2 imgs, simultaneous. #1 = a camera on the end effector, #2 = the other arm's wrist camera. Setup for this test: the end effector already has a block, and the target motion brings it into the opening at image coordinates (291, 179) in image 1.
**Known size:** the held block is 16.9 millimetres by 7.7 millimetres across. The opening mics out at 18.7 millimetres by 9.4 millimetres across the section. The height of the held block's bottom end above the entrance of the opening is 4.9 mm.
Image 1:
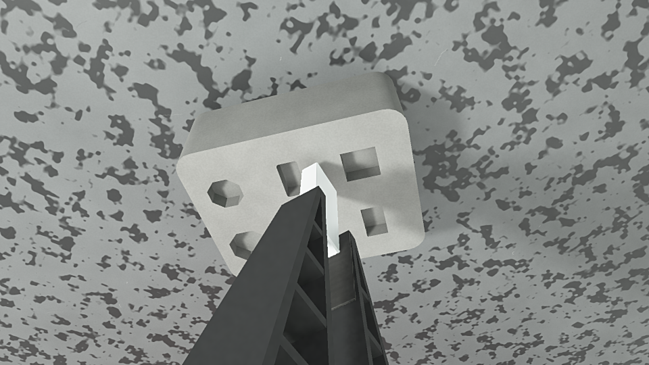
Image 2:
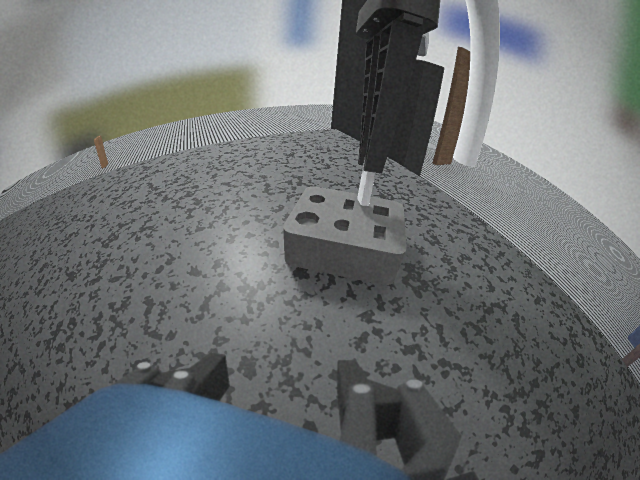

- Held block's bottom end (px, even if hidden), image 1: (319, 180)
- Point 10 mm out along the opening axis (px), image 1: (291, 193)
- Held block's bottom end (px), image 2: (362, 202)
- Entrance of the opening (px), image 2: (349, 204)
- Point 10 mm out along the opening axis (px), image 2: (350, 195)
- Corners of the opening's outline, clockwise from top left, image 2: (345, 198), (354, 200), (352, 210), (342, 208)
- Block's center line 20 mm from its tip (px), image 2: (366, 182)
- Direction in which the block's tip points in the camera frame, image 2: [-0.12, 0.85, 0.51]
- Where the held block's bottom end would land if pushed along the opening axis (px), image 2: (361, 207)
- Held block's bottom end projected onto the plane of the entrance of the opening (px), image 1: (319, 173)

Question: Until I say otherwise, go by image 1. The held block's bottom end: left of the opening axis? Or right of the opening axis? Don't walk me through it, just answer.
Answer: Right

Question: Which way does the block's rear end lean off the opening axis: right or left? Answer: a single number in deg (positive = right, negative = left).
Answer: -2

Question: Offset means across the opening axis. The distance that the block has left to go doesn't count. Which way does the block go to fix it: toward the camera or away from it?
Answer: Away from the camera, 3.2 mm.

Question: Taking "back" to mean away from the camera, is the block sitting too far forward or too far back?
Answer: too far forward

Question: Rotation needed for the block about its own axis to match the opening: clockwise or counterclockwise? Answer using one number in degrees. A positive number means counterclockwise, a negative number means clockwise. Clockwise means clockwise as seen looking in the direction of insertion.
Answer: -17

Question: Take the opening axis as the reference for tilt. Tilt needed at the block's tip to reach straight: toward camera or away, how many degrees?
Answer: Toward, 10°

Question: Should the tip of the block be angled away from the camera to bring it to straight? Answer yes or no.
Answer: no
